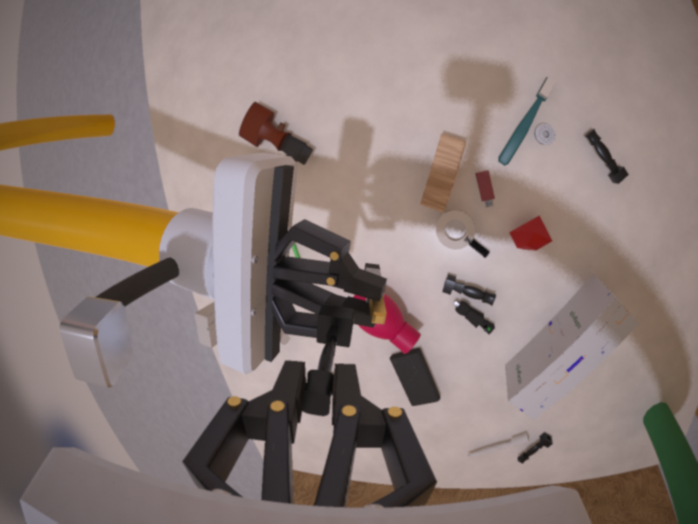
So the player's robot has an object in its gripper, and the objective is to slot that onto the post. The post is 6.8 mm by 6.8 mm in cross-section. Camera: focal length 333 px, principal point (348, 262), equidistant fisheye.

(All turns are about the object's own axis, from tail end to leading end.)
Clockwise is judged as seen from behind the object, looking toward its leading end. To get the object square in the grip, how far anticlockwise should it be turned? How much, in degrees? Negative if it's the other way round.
+3
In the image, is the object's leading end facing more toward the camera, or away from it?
Away
